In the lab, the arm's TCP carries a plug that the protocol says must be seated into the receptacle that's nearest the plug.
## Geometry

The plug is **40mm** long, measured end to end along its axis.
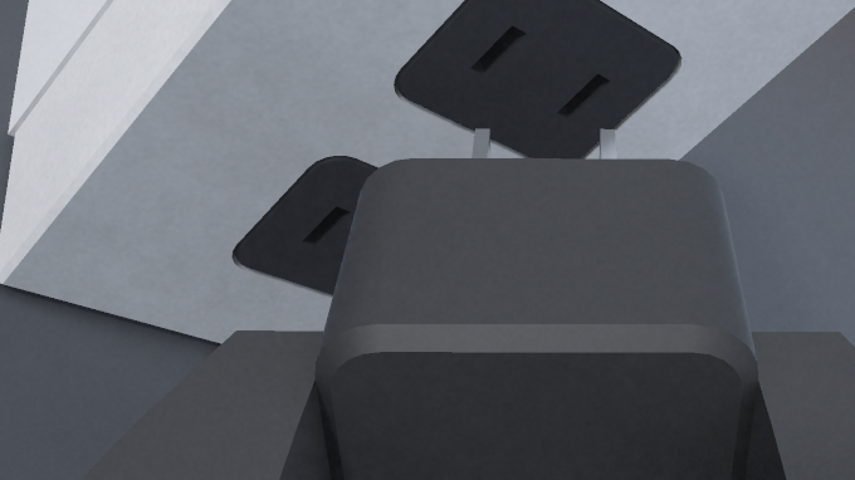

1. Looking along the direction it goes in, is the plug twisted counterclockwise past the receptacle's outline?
Yes.
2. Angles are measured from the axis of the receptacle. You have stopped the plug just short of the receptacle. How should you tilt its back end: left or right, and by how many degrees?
Right, 10°
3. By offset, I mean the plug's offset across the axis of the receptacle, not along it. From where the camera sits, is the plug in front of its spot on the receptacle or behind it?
behind
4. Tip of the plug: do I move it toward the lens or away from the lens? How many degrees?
Toward the lens, 16°
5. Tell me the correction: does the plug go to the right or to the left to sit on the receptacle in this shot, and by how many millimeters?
To the right, 2.1 millimeters
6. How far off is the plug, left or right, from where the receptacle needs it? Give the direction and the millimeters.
2.1 mm left
